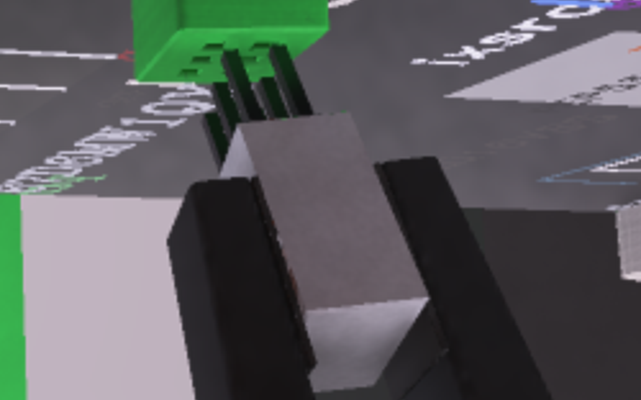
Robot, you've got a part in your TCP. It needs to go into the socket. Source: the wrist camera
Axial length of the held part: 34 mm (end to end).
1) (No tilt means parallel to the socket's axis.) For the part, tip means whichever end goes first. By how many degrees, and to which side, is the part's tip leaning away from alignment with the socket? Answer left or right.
13 degrees, left
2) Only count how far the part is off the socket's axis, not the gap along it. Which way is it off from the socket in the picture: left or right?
Right
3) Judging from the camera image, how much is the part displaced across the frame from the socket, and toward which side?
1.5 mm toward the right
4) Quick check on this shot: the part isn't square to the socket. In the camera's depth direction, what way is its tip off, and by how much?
Away from the camera, 24°
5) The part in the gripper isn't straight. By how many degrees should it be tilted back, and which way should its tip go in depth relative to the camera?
24°, tip toward the camera
